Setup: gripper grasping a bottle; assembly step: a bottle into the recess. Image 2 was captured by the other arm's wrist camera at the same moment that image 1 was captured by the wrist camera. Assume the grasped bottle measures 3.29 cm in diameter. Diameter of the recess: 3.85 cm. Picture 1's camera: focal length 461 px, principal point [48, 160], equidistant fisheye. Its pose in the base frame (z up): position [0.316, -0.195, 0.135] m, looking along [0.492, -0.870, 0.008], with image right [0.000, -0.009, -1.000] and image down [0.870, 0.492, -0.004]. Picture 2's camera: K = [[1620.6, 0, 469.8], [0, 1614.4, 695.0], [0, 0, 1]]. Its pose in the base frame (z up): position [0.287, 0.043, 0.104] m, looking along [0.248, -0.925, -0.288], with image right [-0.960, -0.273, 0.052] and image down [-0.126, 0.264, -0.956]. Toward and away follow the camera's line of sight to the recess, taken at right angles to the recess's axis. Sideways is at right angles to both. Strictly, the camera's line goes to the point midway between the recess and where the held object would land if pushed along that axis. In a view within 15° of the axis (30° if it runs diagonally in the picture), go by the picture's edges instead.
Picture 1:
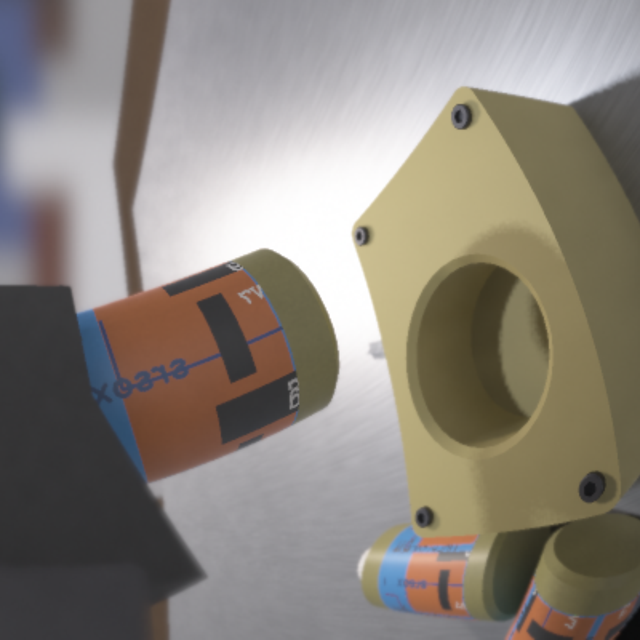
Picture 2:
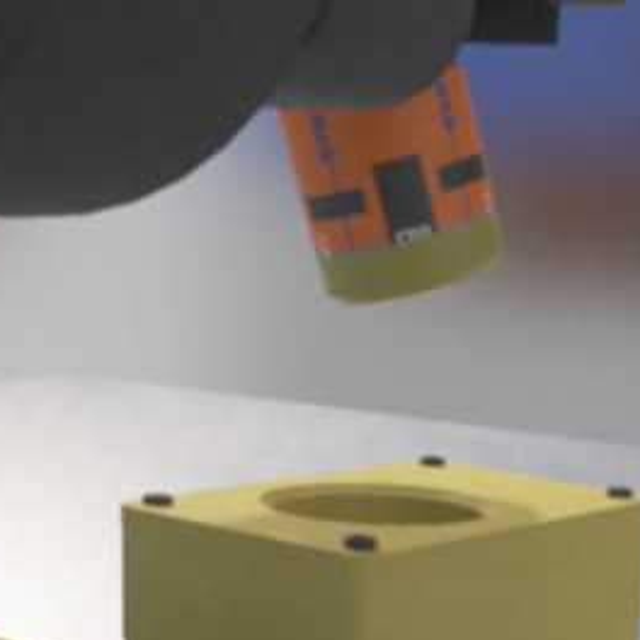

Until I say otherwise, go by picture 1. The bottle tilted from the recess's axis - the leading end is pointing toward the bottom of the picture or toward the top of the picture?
Up
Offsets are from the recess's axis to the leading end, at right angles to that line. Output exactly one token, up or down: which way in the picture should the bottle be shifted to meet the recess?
down
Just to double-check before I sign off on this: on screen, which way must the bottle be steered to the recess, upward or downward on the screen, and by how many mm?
Downward, 14.3 mm
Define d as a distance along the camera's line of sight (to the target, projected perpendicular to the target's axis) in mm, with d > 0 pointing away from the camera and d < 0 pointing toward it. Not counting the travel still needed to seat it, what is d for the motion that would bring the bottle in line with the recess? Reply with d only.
-9.2
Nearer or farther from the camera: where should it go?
nearer
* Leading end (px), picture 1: [295, 326]
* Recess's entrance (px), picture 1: [470, 359]
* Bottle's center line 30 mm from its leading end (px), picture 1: [144, 388]
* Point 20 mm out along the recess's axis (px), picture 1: [404, 381]
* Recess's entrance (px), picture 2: [379, 502]
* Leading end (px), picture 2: [417, 282]
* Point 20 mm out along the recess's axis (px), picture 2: [383, 388]
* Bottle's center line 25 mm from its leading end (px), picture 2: [381, 140]
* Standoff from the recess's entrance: 37.4 mm
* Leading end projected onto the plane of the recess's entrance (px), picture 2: [408, 488]
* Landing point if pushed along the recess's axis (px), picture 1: [431, 302]
